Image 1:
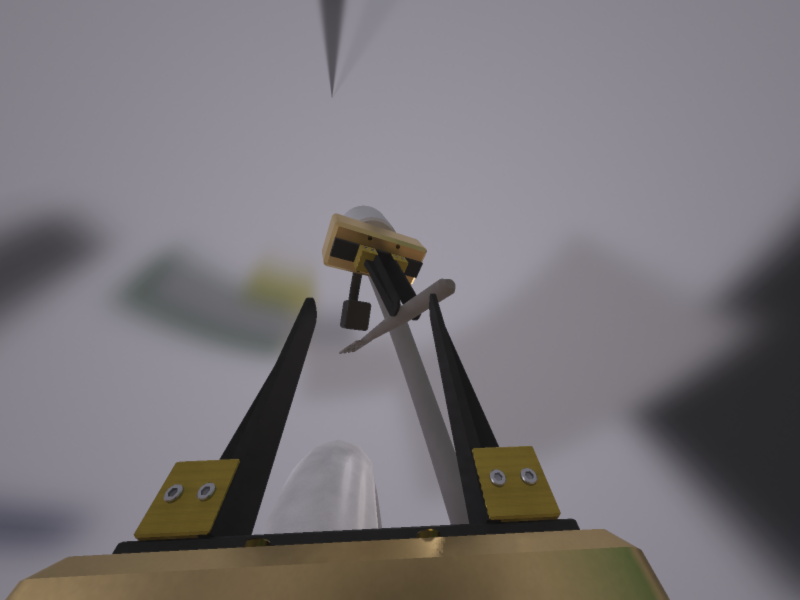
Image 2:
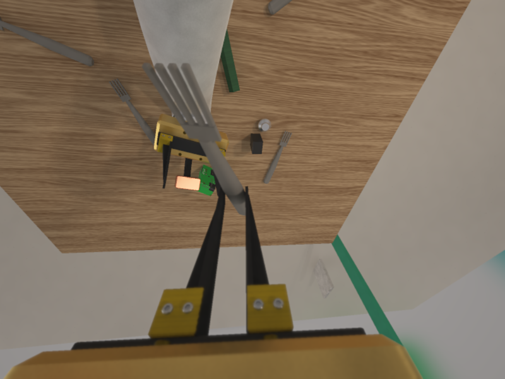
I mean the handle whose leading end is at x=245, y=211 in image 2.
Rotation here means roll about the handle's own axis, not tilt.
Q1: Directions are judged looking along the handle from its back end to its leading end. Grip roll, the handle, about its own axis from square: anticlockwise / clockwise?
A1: Clockwise

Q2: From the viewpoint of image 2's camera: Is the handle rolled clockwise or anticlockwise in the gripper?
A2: Clockwise

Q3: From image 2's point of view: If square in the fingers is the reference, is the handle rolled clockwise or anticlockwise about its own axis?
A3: Clockwise

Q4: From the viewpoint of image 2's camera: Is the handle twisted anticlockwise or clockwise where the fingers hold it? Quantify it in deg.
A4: 17° clockwise
